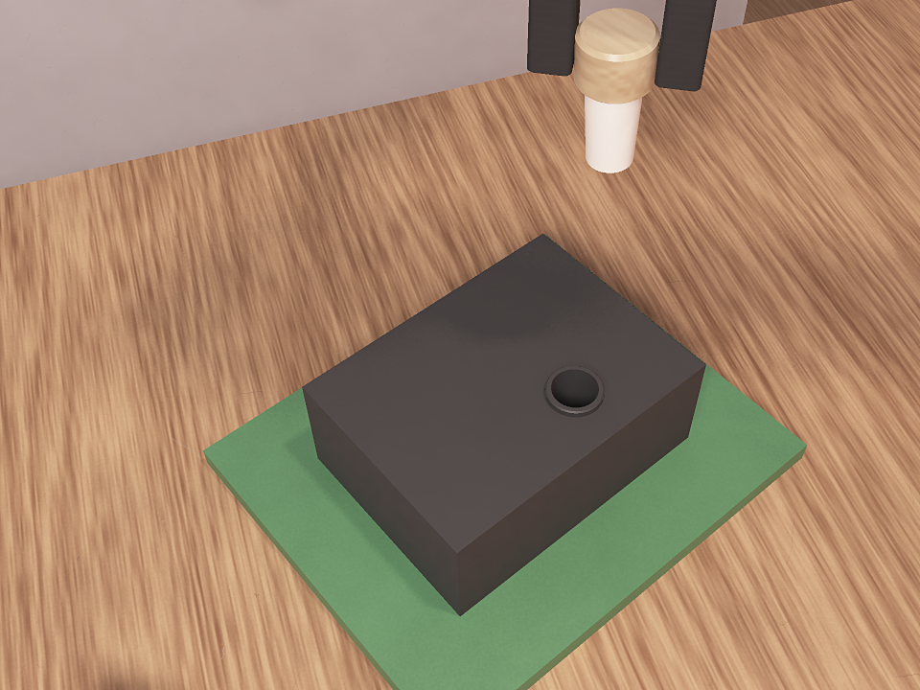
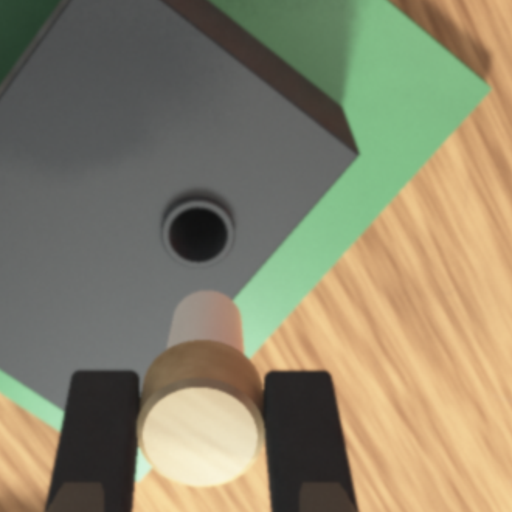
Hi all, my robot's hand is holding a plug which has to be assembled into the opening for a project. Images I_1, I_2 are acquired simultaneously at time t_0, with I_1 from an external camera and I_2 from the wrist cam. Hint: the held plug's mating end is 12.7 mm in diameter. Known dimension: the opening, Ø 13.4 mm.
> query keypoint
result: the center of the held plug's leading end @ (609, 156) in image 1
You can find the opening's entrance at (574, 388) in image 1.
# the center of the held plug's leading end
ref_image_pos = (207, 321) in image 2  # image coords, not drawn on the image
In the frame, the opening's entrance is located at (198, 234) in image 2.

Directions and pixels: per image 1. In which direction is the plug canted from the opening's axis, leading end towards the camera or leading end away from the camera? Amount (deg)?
Away, 1°
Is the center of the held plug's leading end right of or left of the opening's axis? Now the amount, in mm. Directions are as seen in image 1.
Right, 2.6 mm
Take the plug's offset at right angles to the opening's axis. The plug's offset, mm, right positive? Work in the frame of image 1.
2.6 mm
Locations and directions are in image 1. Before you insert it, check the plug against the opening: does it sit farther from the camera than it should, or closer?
Farther
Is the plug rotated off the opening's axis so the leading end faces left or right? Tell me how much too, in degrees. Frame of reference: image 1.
Right, 2°
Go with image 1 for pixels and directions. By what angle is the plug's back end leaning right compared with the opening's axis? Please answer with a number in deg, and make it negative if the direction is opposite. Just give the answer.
-2
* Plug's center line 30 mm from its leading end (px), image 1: (616, 51)
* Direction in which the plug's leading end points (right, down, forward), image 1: [0.06, 0.61, 0.79]
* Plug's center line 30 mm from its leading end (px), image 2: (201, 416)
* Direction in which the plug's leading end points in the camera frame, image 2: [0.03, -0.46, 0.89]
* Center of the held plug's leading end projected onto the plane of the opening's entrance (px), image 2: (206, 174)
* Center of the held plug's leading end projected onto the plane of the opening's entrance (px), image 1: (588, 350)
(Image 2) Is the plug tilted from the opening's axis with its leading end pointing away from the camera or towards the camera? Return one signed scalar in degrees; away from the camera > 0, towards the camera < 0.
-1
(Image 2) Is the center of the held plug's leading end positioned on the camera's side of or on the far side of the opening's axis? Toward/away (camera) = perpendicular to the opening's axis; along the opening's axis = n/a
Camera's side
